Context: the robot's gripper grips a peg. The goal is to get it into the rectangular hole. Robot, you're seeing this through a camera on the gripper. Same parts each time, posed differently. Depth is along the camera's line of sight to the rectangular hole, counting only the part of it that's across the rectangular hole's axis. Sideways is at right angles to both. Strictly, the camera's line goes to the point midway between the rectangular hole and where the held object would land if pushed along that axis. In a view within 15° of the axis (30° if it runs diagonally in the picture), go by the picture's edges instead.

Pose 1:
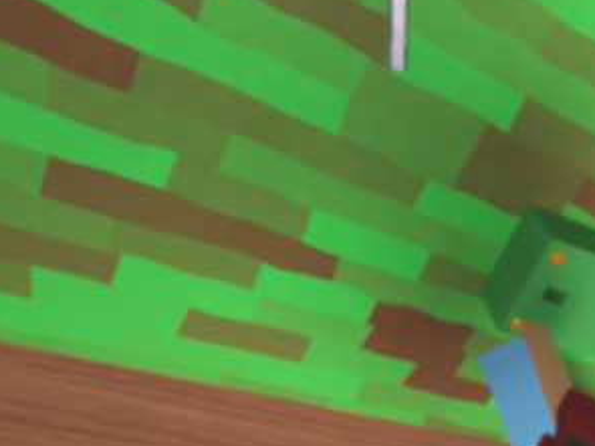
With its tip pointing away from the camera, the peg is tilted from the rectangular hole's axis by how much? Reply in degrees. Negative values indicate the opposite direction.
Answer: +7.6

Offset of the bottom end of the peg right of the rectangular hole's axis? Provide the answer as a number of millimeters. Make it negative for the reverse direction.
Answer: -11

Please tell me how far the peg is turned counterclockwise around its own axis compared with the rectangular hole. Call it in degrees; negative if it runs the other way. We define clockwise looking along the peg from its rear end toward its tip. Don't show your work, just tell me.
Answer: -0.4

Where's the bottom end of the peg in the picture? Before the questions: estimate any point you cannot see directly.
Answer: (534, 327)

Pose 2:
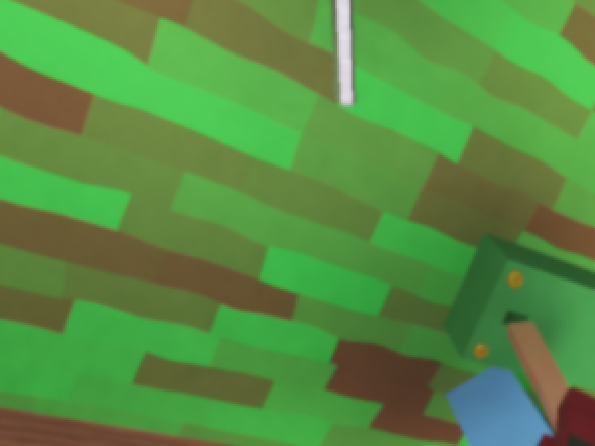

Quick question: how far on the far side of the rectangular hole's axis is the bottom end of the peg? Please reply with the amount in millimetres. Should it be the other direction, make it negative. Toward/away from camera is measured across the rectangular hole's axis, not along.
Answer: -5

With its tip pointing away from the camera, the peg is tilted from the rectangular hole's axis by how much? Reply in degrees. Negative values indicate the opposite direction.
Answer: -0.6

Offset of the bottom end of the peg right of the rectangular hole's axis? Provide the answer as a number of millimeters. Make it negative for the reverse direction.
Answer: 0

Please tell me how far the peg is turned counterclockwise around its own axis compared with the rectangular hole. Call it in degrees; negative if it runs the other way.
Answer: +24.4

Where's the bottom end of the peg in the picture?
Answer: (519, 327)

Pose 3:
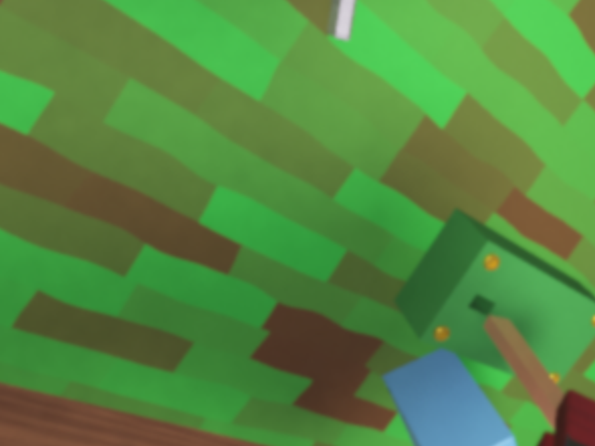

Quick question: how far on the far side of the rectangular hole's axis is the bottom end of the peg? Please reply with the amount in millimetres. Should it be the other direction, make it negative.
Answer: +2

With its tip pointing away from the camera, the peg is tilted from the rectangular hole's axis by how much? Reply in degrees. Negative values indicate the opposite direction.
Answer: -1.0

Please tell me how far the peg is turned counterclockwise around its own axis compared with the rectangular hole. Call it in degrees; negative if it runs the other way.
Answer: +11.1

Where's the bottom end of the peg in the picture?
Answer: (495, 322)

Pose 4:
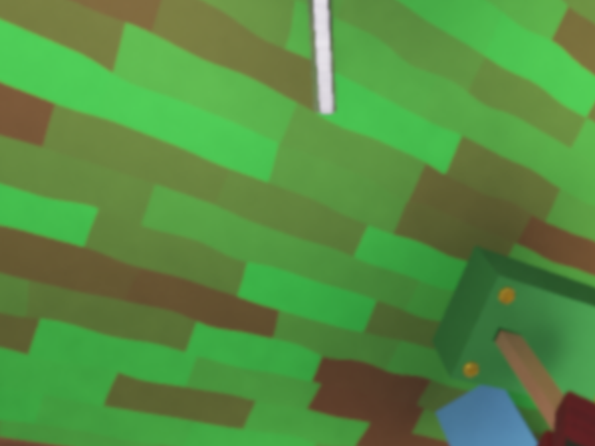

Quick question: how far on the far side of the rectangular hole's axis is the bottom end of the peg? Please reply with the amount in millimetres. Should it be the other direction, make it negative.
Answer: 0

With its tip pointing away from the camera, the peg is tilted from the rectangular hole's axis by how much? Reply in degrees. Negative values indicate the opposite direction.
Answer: 0.0

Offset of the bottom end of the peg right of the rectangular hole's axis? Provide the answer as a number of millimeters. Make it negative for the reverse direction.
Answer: 0

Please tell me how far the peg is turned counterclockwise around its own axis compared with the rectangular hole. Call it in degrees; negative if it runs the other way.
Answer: 0.0

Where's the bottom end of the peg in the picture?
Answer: (507, 338)

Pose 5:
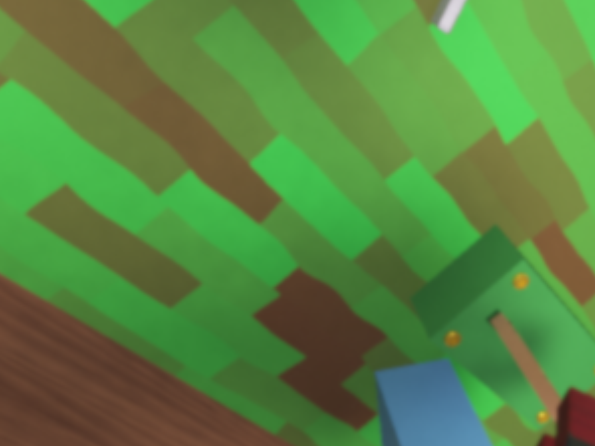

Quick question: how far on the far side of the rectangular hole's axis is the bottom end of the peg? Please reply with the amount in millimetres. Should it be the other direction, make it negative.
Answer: 0

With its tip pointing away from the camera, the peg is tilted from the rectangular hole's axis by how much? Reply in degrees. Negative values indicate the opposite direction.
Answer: -2.2

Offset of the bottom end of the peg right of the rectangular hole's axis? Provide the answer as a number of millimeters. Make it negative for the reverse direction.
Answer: 0

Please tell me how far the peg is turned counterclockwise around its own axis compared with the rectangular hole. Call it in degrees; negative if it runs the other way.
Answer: -4.0

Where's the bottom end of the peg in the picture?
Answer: (501, 322)

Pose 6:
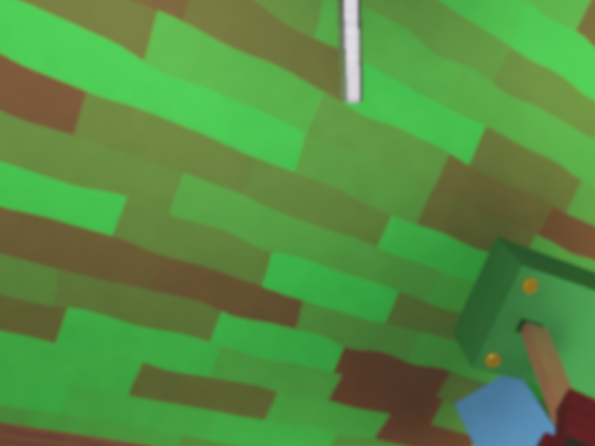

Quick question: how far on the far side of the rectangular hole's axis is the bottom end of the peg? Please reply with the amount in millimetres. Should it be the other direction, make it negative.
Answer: +1

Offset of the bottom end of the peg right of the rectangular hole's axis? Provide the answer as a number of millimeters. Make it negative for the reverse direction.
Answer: +1

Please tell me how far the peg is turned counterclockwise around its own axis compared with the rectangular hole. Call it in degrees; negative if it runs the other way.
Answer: -0.6

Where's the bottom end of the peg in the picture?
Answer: (533, 330)

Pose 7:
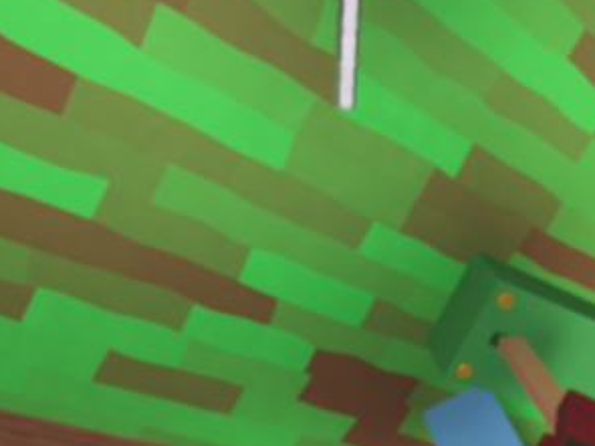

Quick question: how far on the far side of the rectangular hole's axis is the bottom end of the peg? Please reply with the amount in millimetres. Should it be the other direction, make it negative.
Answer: -1

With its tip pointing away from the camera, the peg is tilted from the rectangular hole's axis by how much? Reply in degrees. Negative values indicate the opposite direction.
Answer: +2.1

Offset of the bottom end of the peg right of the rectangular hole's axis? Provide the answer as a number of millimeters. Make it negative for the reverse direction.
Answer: +2

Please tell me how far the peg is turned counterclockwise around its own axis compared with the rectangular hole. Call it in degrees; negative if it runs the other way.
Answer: +23.2

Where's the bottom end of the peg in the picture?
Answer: (509, 342)
